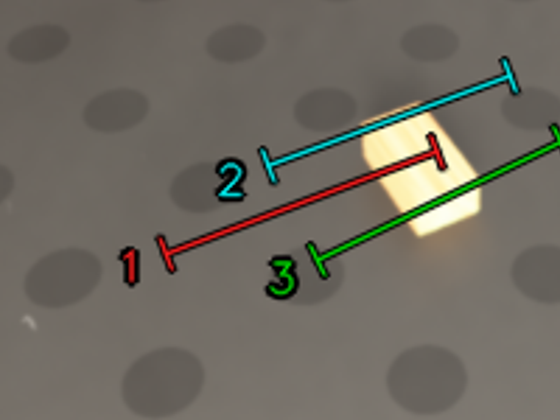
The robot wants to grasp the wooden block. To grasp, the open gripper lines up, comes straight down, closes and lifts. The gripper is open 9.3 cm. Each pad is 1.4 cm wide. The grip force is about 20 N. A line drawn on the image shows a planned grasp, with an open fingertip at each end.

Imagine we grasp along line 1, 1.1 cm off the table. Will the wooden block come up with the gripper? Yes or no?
No
